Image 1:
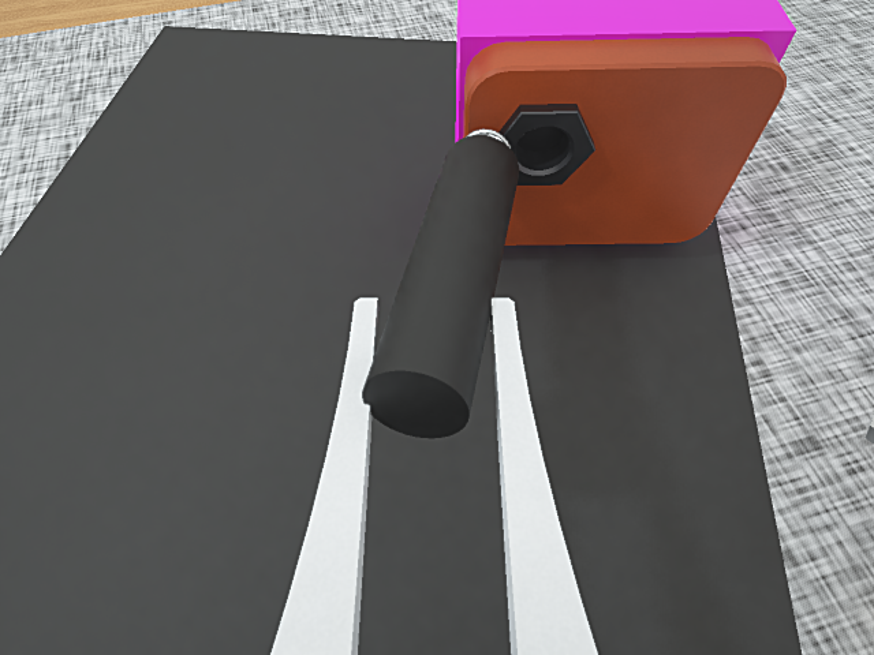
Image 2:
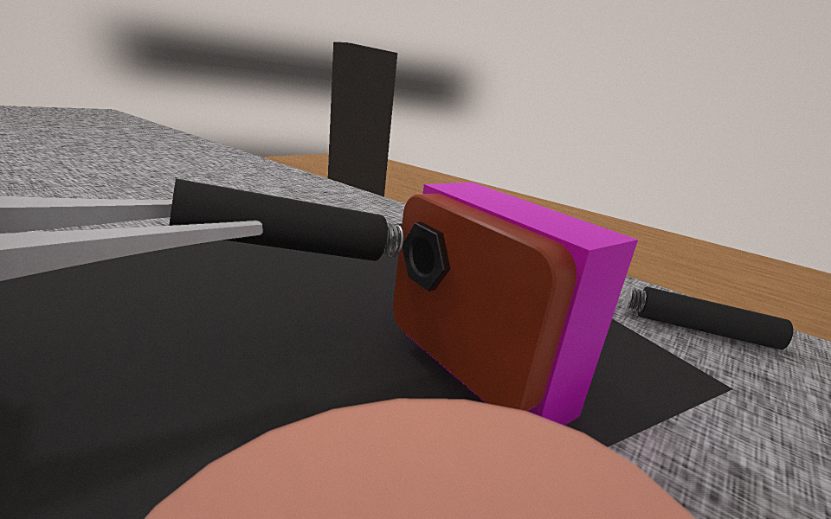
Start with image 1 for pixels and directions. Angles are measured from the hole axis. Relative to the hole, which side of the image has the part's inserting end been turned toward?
Right
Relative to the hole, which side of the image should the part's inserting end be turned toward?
Left
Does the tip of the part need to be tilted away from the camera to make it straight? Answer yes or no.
no
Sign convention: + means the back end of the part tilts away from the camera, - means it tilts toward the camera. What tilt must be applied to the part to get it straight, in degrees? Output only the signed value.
+13
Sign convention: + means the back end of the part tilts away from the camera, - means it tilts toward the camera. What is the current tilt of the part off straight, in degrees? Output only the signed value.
-13
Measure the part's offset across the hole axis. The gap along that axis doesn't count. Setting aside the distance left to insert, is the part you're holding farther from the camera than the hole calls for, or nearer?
Nearer
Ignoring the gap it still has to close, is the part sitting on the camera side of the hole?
Yes
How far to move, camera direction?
5 mm away from the camera.
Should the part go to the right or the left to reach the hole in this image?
The right
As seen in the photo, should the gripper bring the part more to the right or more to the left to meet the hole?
It should bring it more to the right.
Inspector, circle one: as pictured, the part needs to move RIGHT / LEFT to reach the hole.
Right
